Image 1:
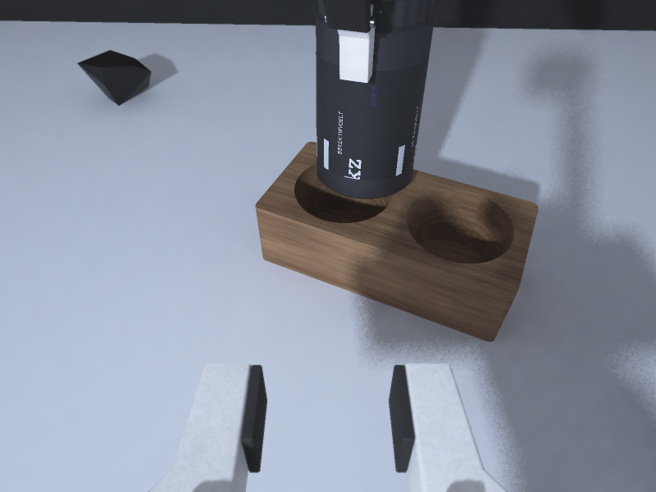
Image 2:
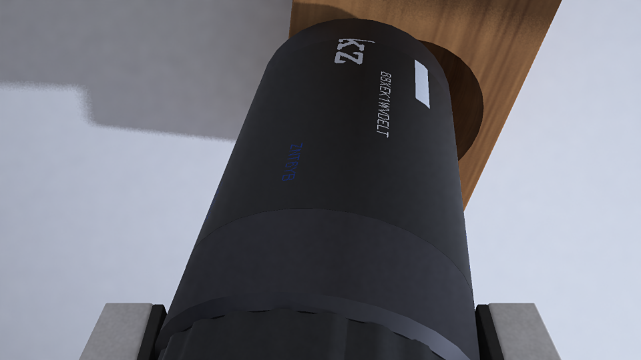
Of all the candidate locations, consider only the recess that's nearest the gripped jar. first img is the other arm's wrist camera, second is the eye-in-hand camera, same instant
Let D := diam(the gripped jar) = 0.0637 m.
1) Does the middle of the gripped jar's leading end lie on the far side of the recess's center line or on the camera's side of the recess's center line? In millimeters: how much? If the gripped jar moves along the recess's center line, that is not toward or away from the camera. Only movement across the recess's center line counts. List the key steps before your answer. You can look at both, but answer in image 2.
Image 2: leading end at (353, 105), recess at (391, 123)
Image 1: leading end at (363, 173), recess at (343, 188)
Let g be the gap along the axis, d the offset away from image 2's camera, and s the offset to the right in image 2
s ≈ -12.0 mm
In image 2 it looks -8.5 mm out along the axis: 0.58 g + 0.81 d + 0.05 s = -8.5
In image 1 it looks 10.3 mm out along the axis: 0.76 g + 0.04 d - 0.65 s = 10.3
Solving: g = 4.0 mm, d = -12.6 mm
Final answer: Camera's side, 12.6 mm
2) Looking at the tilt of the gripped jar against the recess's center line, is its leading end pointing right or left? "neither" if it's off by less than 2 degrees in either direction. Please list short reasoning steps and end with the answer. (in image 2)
Leading end at (353, 105)
50 mm back along its center line: (338, 210)
If it were straight, that would be at (363, 207)
The difference has a component of 24.6 px left
At about 3.77 px/mm, that's 24.6 / 3.77 = 6.5 mm
Its rear end leans asin(6.5 / 50) = 7° that way, so its leading end points right
Final answer: Right
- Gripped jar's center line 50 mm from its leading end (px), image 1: (368, 102)
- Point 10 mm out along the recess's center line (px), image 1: (343, 176)
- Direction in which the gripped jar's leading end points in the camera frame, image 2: [0.13, -0.67, 0.73]
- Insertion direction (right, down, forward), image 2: [0.00, -0.66, 0.75]
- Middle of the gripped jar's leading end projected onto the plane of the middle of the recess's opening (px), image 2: (352, 98)
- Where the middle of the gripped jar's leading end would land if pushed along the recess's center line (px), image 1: (363, 178)
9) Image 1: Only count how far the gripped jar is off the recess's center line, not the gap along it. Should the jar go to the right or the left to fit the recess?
It should go to the left.
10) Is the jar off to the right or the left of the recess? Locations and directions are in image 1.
It's off to the right.
